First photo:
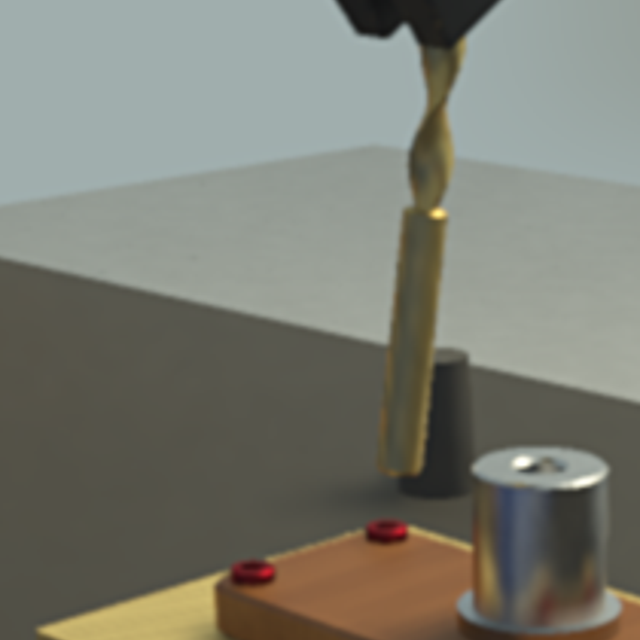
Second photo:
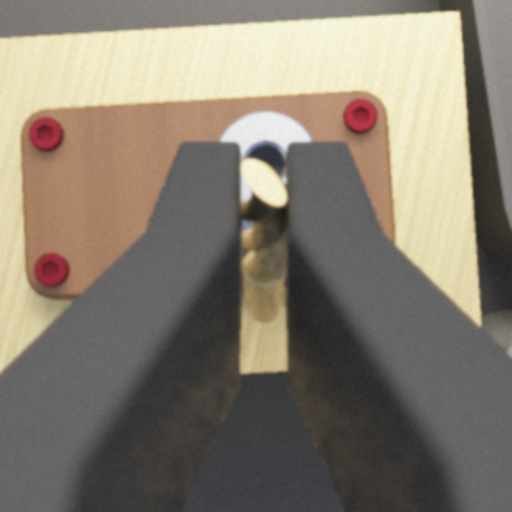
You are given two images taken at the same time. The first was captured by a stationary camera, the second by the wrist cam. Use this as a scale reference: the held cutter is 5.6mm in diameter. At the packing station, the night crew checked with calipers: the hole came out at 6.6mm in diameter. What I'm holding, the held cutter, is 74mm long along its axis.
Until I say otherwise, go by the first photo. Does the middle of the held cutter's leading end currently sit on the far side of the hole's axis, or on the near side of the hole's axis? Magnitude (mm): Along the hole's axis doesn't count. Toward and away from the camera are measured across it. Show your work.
Lower end at (397, 471), hole at (540, 465)
Gap along the axis ≈ 4.1 mm
Pushed straight in, it lands at (398, 502)
Its miss has a component of 37.1 px to the near side
Scale that way ≈ 2.28 px/mm
Offset = 37.1 / 2.28 = 16.3 mm
Answer: Near side, 16.3 mm
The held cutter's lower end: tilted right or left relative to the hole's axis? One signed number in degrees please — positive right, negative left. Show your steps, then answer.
Lower end at (397, 471)
50 mm back along its center line: (440, 69)
If it were straight, that would be at (394, 69)
The difference has a component of 45.0 px right
At about 8.35 px/mm, that's 45.0 / 8.35 = 5.4 mm
Its back end leans asin(5.4 / 50) = 6° that way, so its lower end points left
Answer: -6
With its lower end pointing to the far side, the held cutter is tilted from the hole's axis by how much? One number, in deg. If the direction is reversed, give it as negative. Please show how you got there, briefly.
If it were straight, the held cutter would be seen about 73° from end-on
It's seen about 77° from end-on
Its back end leans 77 - 73 = 4° to the far side, so its lower end points to the near side
Answer: -4
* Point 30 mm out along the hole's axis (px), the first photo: (542, 241)
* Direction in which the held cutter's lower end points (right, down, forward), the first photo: [-0.12, 0.98, 0.18]
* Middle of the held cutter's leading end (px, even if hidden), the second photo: (263, 306)
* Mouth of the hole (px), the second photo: (265, 163)
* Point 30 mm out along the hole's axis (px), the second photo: (262, 127)
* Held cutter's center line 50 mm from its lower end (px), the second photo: (263, 237)
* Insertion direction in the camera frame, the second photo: [0.02, 0.07, 1.00]
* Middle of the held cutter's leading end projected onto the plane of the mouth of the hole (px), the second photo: (264, 307)
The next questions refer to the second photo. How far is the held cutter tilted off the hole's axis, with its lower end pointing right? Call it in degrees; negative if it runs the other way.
-1
